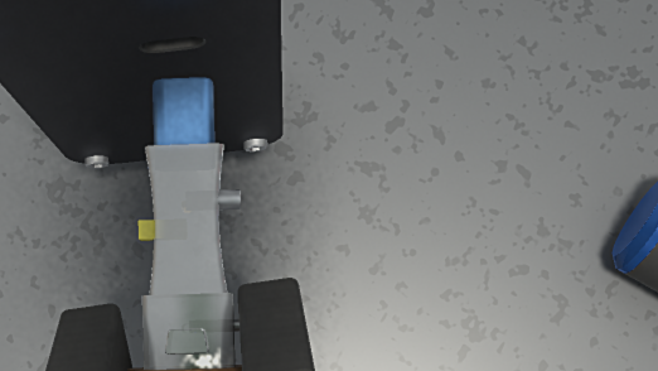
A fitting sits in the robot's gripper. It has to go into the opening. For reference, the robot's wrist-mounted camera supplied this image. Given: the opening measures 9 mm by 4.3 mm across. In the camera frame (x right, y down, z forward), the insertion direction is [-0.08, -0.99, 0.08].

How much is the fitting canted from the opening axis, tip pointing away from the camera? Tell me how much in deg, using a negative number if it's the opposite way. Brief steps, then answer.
Tip at (182, 81)
30 mm back along its center line: (188, 295)
If it were straight, that would be at (200, 293)
The difference has a component of 1.9 px further from the camera
At about 0.84 px/mm, that's 1.9 / 0.84 = 2.3 mm
Its rear end leans asin(2.3 / 30) = 4° that way, so its tip points nearer to the camera
Answer: -4
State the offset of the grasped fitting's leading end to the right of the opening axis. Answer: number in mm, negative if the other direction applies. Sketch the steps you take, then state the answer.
Tip at (182, 81), opening at (172, 45)
Gap along the axis ≈ 6.0 mm
Pushed straight in, it lands at (179, 39)
Its miss has a component of 7.2 px to the right
Scale that way ≈ 7.08 px/mm
Offset = 7.2 / 7.08 = 1.0 mm
Answer: 1.0
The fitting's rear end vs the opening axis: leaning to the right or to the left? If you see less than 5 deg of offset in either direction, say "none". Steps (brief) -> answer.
Tip at (182, 81)
30 mm back along its center line: (188, 295)
If it were straight, that would be at (200, 293)
The difference has a component of 12.3 px to the left
At about 7.2 px/mm, that's 12.3 / 7.2 = 1.7 mm
Its rear end leans asin(1.7 / 30) = 3° that way, so its tip points to the right
Answer: none
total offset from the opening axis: 2.1 mm
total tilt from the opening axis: 5 deg
